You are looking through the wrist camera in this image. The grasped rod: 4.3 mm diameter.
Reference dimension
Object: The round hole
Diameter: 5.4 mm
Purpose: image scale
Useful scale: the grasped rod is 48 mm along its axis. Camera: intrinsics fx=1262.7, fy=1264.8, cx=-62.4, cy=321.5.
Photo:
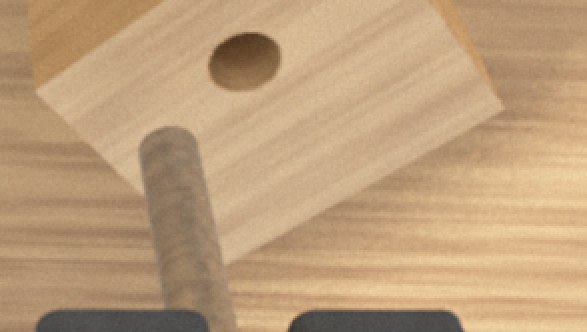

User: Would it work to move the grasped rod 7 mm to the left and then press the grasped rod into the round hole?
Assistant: No. That move goes the wrong way. Move the grasped rod 7 mm to the right. Then push it straight in.
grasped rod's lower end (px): (167, 149)
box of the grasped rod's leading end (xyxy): [137, 126, 197, 172]
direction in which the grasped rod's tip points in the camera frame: [0.00, -0.73, 0.68]
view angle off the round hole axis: 38°
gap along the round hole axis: 8 mm
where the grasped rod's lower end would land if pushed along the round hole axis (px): (155, 85)
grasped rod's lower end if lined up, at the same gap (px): (262, 127)
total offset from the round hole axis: 7 mm
